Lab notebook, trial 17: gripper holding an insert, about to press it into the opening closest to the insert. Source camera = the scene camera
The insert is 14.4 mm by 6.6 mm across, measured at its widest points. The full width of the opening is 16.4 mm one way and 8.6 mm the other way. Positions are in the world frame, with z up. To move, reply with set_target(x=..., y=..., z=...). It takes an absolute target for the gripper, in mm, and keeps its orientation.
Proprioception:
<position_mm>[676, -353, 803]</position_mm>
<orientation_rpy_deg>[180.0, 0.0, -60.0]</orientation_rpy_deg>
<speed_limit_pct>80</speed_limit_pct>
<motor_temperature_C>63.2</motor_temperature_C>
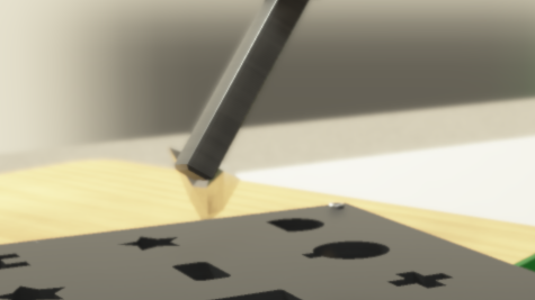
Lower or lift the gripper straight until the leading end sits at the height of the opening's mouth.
set_target(x=676, y=-353, z=781)
